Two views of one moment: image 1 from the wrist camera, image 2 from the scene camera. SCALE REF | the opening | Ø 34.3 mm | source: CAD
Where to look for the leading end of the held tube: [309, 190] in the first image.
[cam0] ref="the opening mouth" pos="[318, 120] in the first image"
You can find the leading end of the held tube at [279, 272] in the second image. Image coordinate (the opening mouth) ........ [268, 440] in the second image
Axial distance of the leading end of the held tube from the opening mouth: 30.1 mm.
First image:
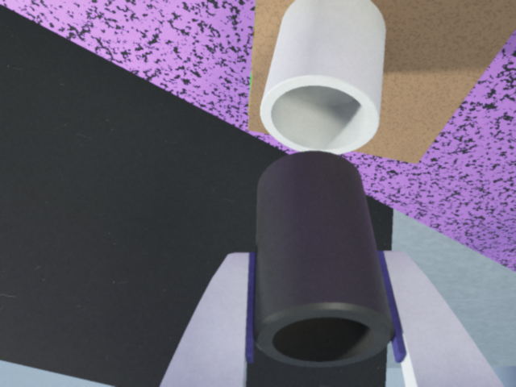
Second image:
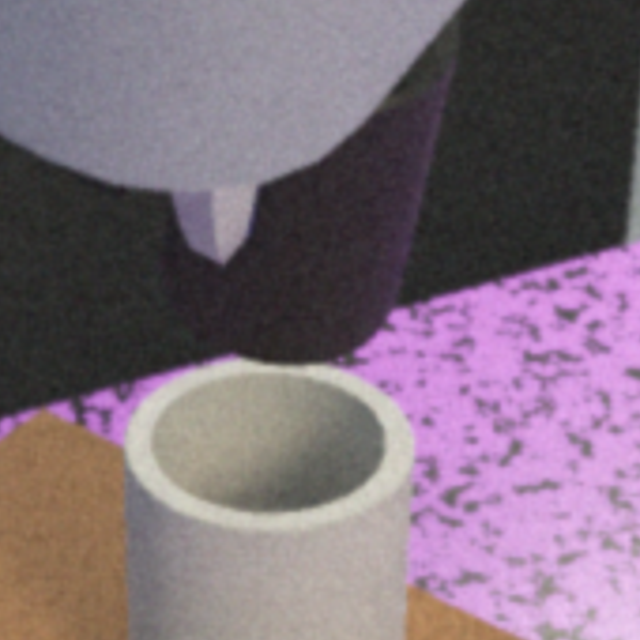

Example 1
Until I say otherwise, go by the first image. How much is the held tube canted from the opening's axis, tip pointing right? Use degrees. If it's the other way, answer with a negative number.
-10.0
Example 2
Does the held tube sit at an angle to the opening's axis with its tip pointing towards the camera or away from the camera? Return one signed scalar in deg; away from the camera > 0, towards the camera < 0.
14.1
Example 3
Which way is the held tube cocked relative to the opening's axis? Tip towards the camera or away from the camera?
Away
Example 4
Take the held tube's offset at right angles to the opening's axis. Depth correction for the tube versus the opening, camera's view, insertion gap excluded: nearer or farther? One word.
farther
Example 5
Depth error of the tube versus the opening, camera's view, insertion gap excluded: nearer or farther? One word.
nearer
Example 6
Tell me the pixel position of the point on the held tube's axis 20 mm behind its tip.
[314, 240]
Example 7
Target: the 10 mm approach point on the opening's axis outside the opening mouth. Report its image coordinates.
[314, 143]
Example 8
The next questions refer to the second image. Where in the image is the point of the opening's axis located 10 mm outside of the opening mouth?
[269, 384]
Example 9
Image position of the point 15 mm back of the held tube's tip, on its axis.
[292, 199]
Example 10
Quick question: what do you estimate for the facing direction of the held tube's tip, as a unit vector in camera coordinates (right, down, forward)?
[-0.08, 0.59, 0.81]
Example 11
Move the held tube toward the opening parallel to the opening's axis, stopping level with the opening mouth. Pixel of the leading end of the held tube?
[276, 447]
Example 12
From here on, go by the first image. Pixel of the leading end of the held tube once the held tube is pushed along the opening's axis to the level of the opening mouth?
[320, 117]
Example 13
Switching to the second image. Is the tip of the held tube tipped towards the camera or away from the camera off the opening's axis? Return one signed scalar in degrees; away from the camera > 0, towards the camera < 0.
16.0
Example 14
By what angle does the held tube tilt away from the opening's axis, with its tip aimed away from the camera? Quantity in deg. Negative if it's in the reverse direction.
16.0
